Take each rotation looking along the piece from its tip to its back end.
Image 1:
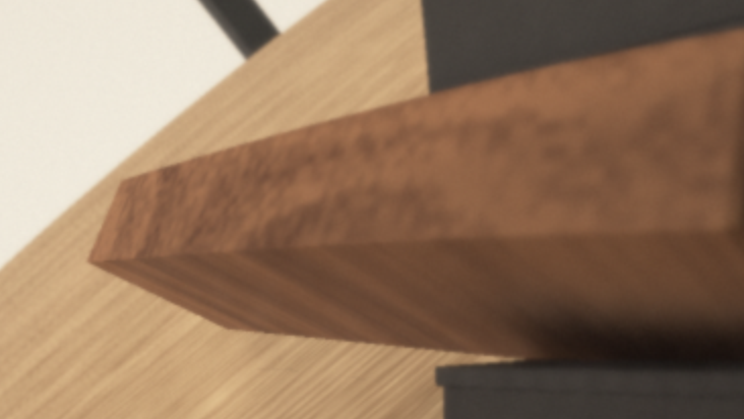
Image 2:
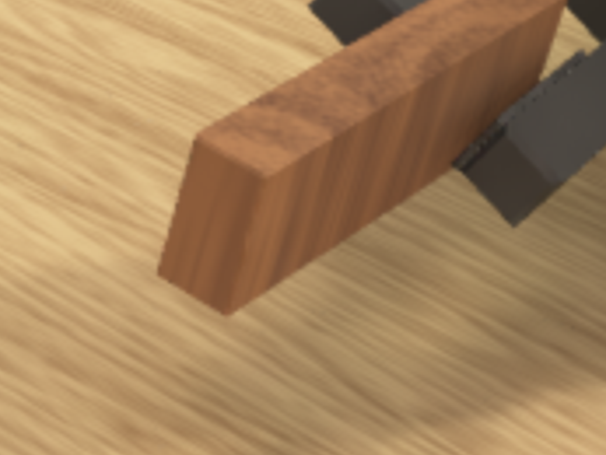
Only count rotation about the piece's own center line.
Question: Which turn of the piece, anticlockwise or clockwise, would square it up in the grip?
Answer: clockwise
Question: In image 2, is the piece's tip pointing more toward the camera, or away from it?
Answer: toward
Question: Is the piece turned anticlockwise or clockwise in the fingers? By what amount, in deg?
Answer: 23 degrees anticlockwise
